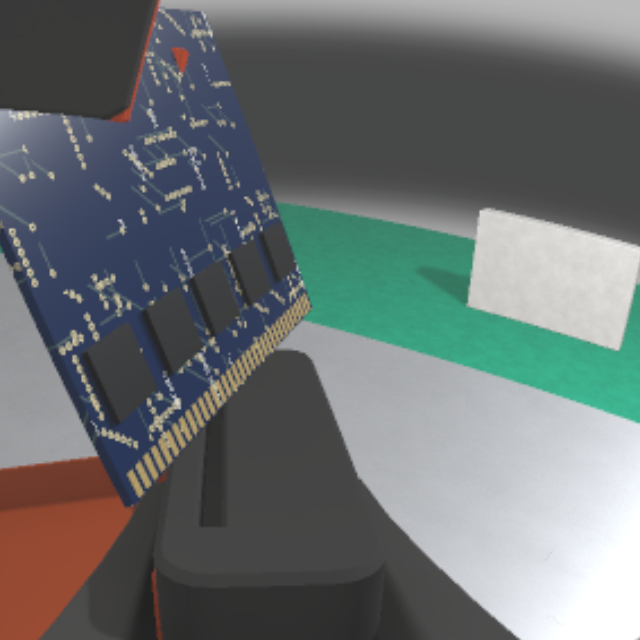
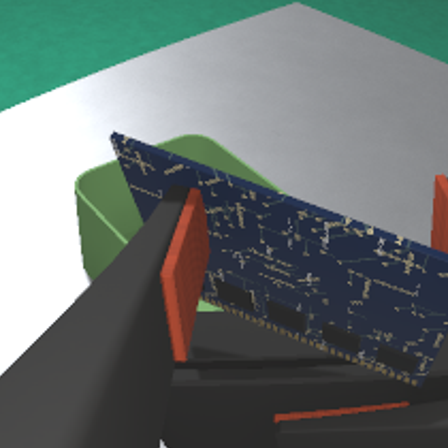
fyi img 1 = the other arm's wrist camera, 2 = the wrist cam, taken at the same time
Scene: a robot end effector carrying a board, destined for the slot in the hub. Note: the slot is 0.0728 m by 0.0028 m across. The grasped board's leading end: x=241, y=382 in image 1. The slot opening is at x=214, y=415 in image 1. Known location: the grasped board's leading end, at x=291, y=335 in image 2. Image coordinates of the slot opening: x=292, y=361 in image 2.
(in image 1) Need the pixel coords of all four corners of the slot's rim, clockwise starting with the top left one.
x=211, y=355, x=224, y=355, x=221, y=522, x=198, y=523
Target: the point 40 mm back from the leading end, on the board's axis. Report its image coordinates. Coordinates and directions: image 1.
x=150, y=151
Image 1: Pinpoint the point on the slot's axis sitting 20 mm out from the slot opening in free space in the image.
x=212, y=296
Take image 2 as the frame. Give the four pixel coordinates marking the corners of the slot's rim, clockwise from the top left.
x=158, y=360, x=428, y=351, x=429, y=359, x=157, y=368
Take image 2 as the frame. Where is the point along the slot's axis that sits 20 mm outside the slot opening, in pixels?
x=289, y=309
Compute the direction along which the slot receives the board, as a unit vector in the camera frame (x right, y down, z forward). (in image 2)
[-0.04, 0.79, 0.61]
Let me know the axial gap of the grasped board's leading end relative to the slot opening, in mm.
5.5 mm
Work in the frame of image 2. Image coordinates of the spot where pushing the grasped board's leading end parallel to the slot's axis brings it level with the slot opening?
x=292, y=348
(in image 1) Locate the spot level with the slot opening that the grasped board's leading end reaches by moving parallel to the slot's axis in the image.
x=241, y=414
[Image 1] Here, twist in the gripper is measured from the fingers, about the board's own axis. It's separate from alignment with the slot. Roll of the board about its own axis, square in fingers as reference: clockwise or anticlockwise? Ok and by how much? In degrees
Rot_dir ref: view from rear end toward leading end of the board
Clockwise, 25°
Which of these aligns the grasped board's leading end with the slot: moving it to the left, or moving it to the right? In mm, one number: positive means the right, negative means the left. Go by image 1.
-4.4
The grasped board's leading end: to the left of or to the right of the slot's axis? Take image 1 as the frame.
Right
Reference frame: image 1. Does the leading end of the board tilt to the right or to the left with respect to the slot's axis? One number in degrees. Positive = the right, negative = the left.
20
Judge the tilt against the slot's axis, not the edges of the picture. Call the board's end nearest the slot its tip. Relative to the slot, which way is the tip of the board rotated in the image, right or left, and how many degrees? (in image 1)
Right, 20 degrees
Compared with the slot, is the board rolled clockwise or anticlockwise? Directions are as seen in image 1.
Clockwise
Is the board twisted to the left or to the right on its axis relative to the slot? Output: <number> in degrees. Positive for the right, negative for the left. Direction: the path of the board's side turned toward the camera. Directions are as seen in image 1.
-26
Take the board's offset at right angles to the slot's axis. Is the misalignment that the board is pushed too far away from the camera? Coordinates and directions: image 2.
Yes
